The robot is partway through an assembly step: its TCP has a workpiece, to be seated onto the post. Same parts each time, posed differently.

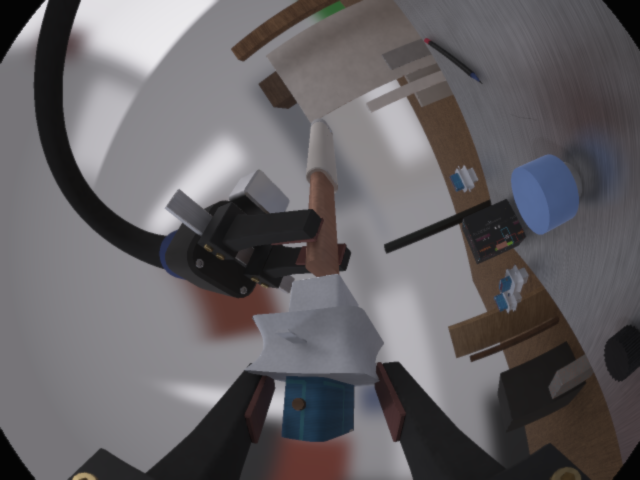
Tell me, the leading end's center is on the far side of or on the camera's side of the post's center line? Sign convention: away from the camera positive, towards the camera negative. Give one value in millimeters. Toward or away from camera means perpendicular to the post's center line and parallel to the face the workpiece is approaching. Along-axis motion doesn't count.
1
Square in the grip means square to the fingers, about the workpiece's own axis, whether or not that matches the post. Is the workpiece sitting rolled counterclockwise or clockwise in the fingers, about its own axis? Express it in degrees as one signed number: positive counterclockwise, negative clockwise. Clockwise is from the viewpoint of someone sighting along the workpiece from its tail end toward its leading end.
21
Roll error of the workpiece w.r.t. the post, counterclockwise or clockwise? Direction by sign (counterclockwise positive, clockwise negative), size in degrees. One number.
-11
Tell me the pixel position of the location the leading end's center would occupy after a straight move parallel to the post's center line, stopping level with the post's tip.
(327, 273)
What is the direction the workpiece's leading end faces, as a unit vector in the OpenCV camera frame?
[0.04, -0.78, 0.63]

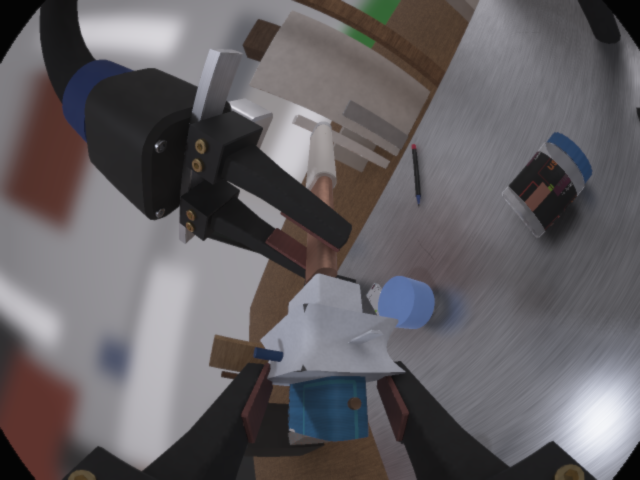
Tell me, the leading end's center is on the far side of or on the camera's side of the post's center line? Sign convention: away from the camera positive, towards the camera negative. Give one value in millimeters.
0
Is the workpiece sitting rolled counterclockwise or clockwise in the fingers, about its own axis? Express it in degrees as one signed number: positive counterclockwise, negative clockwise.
-29
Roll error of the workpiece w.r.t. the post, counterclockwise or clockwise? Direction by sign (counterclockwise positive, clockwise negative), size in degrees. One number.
0
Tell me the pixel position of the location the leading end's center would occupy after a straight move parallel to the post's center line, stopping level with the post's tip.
(321, 279)
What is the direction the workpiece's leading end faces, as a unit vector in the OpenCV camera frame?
[-0.01, -0.77, 0.64]

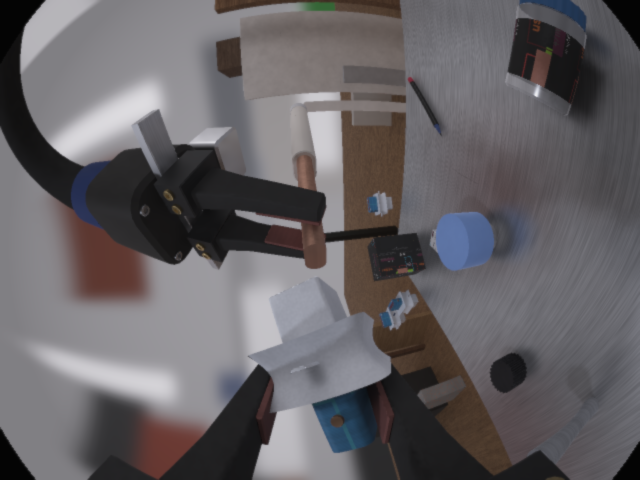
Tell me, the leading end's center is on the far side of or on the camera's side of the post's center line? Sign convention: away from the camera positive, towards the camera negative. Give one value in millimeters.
0
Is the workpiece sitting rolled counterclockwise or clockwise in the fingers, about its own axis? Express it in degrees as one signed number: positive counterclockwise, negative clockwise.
17
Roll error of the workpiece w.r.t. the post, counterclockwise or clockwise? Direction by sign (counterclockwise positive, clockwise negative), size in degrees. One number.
19
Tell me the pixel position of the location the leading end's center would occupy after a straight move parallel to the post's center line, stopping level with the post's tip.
(302, 258)
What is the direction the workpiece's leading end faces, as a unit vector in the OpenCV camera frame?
[-0.36, -0.82, 0.44]

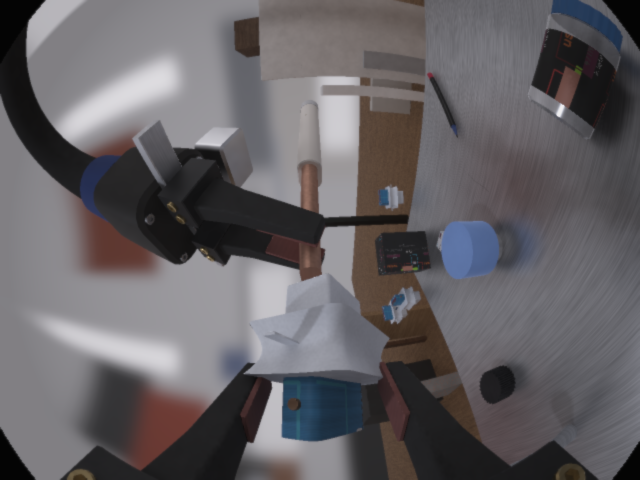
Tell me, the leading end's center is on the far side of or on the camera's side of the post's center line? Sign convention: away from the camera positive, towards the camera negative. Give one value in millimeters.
-2
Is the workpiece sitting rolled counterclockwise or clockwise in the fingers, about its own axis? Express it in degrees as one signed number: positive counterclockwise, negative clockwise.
30
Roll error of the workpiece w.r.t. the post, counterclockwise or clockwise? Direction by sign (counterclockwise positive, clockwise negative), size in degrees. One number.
30
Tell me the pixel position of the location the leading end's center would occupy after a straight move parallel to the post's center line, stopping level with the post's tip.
(324, 273)
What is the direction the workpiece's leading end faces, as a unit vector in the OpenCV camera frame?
[-0.01, -0.77, 0.64]
